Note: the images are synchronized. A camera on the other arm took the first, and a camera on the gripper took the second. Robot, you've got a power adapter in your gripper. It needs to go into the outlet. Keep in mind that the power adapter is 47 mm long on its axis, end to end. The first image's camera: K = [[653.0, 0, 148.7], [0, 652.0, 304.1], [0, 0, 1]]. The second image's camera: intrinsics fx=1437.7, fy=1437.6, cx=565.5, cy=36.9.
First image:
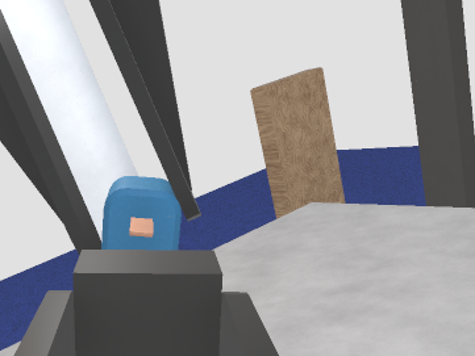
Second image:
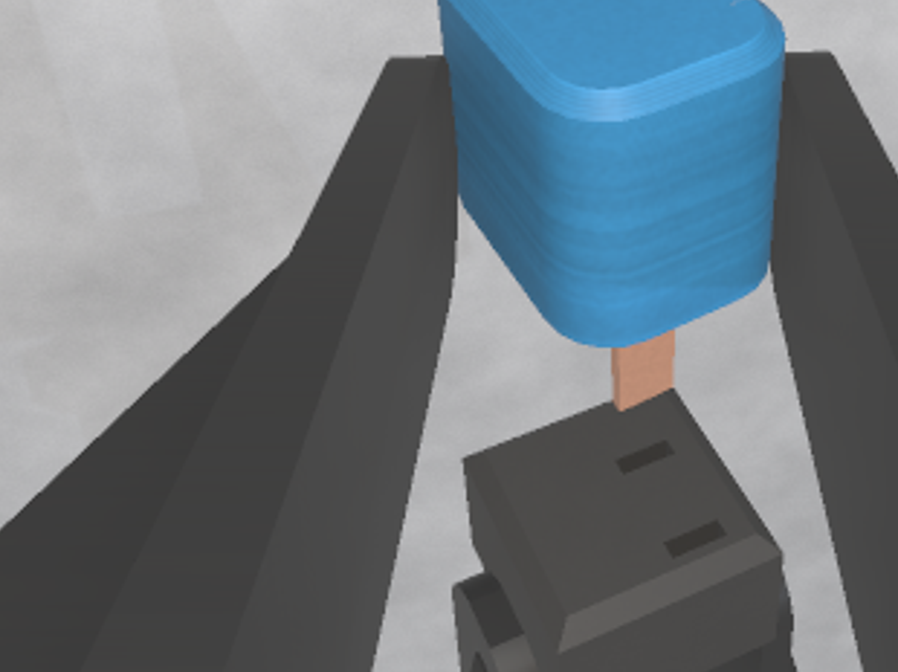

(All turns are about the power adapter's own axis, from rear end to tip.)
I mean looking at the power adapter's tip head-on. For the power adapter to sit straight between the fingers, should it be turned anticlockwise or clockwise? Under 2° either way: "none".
anticlockwise
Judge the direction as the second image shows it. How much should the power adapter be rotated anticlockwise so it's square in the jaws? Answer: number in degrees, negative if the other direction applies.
-29
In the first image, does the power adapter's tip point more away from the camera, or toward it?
toward
